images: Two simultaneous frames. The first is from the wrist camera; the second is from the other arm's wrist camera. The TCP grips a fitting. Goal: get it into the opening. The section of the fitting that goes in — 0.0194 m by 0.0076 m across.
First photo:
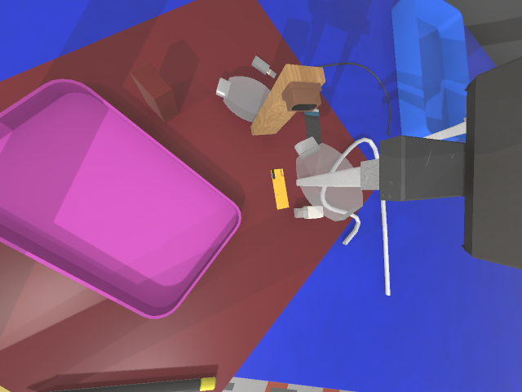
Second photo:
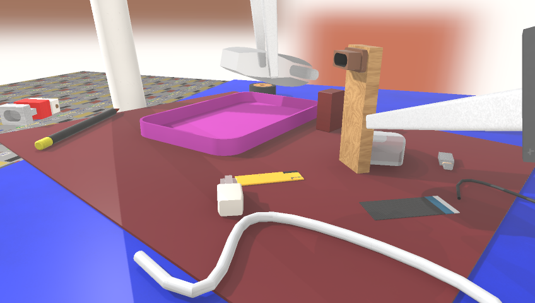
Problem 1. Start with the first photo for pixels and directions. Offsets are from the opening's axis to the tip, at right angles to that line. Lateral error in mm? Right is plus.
-5.5 mm

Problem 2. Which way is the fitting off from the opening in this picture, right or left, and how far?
Left, 5.5 mm

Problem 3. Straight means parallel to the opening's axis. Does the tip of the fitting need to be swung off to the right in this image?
Yes.

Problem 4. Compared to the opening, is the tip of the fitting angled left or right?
Left.

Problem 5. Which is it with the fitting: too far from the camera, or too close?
Too far from the camera, 7.7 mm.
